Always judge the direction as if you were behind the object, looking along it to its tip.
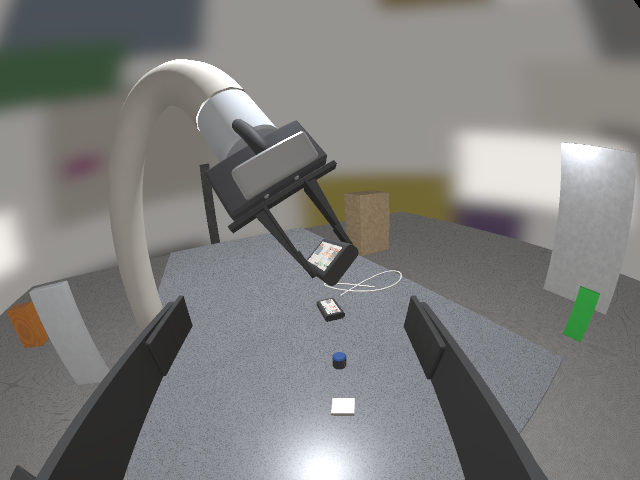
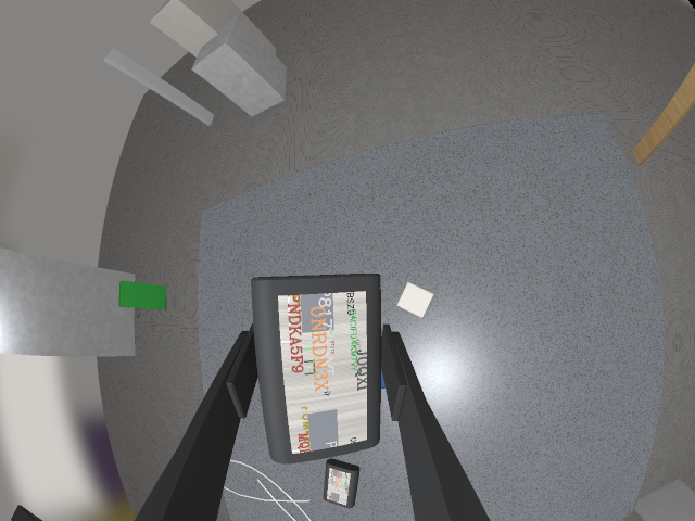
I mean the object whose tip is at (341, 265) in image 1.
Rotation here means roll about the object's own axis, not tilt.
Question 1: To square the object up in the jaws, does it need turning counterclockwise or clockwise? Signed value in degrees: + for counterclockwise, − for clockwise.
17
